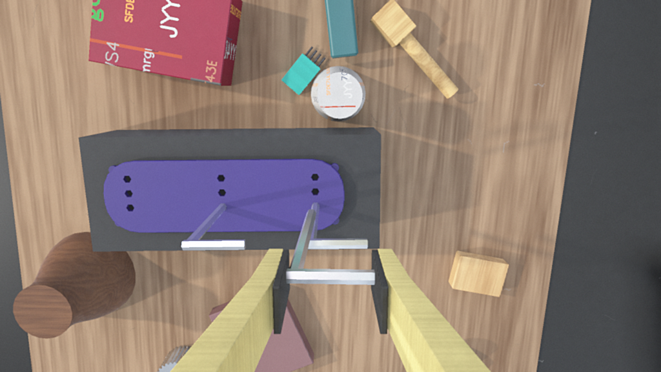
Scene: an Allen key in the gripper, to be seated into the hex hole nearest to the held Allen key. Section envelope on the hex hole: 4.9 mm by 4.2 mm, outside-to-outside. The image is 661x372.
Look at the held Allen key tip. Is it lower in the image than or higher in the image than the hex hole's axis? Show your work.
Leading end at (311, 213), hex hole at (315, 191)
Gap along the axis ≈ 52.9 mm
Pushed straight in, it lands at (315, 188)
Its miss has a component of 3.5 px up in the image
Scale that way ≈ 1.7 px/mm
Offset = 3.5 / 1.7 = 2.1 mm
Answer: Higher

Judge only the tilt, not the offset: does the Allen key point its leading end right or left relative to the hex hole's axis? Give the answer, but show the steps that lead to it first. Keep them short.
Leading end at (311, 213)
50 mm back along its center line: (300, 252)
If it were straight, that would be at (305, 251)
The difference has a component of 5.1 px left
At about 2.83 px/mm, that's 5.1 / 2.83 = 1.8 mm
Its rear end leans asin(1.8 / 50) = 2° that way, so its leading end points right
Answer: Right

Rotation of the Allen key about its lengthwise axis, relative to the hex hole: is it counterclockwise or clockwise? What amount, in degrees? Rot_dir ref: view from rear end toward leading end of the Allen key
Hard to tell from this view: probably between 25° clockwise and 6° counterclockwise. I'd look again from closer, or from another side.
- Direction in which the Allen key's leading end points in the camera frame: [0.04, -0.22, 0.98]
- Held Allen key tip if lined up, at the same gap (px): (311, 217)
